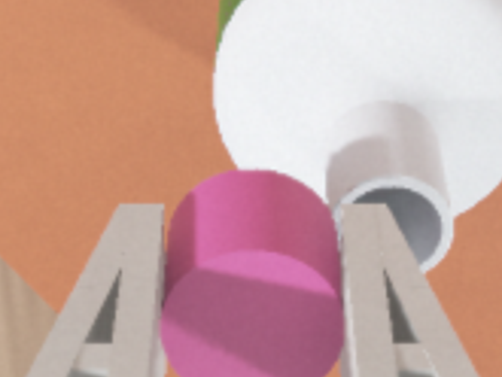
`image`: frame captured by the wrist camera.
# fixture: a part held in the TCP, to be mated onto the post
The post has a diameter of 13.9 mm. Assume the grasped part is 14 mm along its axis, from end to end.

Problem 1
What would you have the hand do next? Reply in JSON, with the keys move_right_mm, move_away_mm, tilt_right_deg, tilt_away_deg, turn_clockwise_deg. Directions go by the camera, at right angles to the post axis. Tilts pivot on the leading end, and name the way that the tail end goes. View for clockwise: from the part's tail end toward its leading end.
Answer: {"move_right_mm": 15.1, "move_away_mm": 2.6, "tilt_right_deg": -1, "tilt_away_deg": 1, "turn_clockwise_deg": 0}
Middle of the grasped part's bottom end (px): x=252, y=240
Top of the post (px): x=390, y=230
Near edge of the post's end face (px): x=389, y=176
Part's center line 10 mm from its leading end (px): x=252, y=301
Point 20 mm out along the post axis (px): x=405, y=356
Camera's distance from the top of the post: 18.4 cm
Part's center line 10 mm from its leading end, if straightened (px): x=251, y=302
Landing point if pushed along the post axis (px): x=253, y=215
